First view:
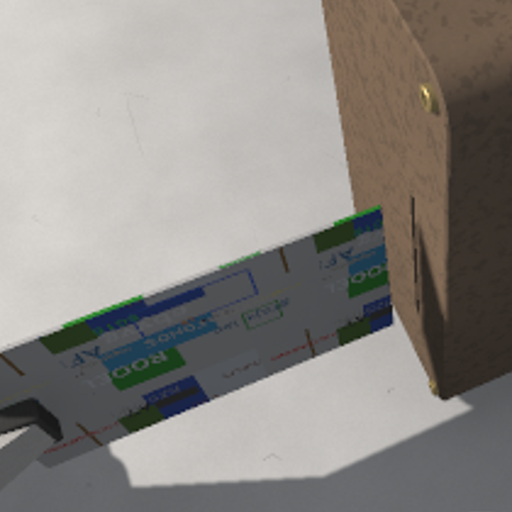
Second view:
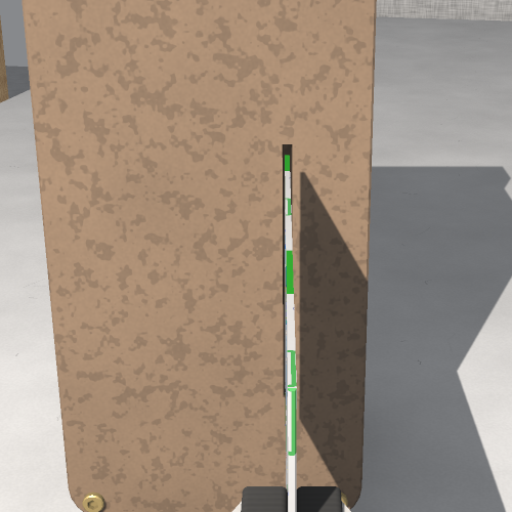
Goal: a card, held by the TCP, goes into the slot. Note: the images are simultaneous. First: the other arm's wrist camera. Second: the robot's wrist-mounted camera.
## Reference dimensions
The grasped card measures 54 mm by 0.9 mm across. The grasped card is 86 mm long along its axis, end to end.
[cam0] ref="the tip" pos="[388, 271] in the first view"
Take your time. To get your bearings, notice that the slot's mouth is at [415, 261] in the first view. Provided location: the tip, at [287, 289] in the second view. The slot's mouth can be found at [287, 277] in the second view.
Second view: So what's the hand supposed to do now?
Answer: It's lined up and straight, so push it straight in.
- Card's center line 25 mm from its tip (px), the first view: [283, 313]
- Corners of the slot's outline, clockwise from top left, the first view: [410, 192], [413, 199], [419, 316], [416, 310]
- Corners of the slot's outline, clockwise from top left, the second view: [282, 146], [292, 146], [292, 395], [283, 395]
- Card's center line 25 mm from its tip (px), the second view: [288, 348]
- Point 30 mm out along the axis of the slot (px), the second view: [287, 346]
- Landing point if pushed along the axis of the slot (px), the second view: [287, 275]
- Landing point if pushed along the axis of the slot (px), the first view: [415, 260]

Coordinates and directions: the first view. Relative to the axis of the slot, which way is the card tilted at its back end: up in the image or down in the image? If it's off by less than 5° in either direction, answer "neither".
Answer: neither

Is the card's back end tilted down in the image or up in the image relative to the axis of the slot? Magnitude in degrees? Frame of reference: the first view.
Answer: 0°
